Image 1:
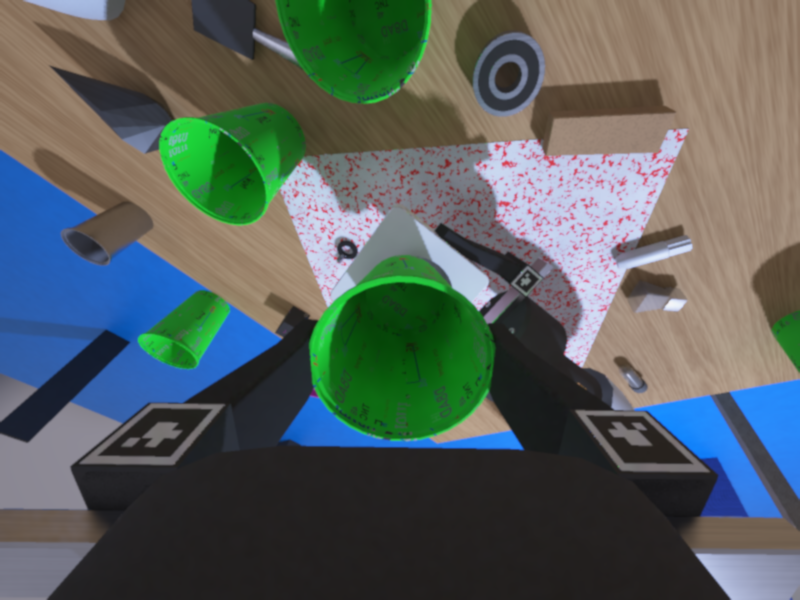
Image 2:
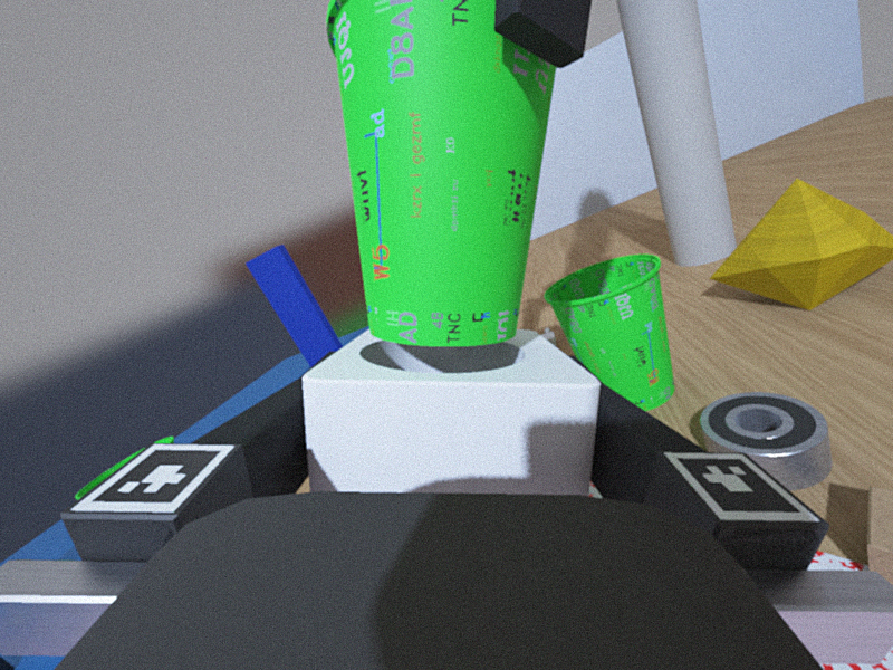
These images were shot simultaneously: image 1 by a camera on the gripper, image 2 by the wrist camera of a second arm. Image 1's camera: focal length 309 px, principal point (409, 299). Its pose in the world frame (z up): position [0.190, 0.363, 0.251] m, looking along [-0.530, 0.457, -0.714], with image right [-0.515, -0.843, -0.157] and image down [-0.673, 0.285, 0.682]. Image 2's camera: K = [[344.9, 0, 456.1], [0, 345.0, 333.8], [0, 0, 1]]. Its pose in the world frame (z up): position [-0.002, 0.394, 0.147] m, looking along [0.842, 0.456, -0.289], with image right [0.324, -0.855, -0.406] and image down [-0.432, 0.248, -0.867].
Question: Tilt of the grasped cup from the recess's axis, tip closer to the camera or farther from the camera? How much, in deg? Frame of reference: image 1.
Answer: 0°
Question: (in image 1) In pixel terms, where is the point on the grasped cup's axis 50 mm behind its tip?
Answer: (403, 328)
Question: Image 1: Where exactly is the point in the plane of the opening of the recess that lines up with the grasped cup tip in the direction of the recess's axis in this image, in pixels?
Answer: (404, 291)
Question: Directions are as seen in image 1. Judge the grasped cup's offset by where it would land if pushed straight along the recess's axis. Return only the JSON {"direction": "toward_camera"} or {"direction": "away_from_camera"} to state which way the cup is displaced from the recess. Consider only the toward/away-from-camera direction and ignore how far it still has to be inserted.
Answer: {"direction": "toward_camera"}
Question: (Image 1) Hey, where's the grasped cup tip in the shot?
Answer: (404, 294)
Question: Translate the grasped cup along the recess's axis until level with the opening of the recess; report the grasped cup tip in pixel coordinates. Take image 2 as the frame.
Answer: (443, 345)
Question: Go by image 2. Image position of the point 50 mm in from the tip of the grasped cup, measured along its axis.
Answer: (445, 170)
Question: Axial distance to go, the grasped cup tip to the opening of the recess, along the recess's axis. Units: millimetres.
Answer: 5 mm
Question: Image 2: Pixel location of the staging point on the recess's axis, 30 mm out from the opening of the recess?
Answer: (444, 253)
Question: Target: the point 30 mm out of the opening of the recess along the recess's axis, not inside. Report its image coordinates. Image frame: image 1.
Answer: (413, 315)
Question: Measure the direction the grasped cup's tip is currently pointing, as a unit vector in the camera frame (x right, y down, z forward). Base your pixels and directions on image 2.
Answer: [-0.02, 0.98, 0.18]
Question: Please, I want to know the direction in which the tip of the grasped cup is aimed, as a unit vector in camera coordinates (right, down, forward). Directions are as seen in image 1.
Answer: [-0.01, -0.33, 0.94]
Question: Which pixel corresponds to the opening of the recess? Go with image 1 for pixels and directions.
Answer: (412, 297)
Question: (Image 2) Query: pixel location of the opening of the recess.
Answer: (443, 349)
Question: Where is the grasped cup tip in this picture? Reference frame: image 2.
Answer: (443, 330)
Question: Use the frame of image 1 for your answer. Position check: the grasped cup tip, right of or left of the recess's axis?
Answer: left
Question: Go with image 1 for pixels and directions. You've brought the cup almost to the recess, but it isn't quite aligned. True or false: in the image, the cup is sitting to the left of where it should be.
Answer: True
